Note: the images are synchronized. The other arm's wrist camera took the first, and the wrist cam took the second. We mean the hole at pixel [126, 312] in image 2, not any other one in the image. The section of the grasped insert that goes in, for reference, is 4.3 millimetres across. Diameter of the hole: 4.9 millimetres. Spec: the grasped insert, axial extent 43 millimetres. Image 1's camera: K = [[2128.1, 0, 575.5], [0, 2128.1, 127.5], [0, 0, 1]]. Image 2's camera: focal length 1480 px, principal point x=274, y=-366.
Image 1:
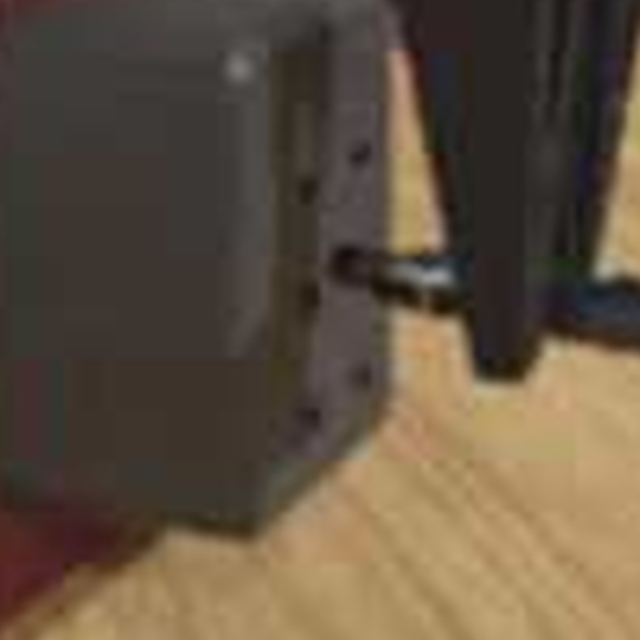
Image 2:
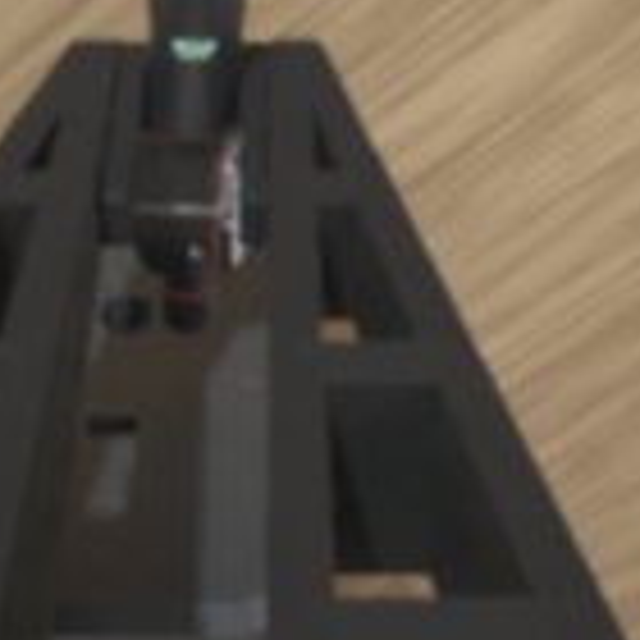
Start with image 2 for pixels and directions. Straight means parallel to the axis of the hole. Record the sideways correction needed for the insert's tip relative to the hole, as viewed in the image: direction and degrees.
Right, 3°

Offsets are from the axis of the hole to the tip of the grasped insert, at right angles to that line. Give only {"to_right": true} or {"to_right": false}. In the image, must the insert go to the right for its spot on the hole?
{"to_right": false}

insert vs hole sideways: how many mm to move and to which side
5.3 mm, left

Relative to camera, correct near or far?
Far
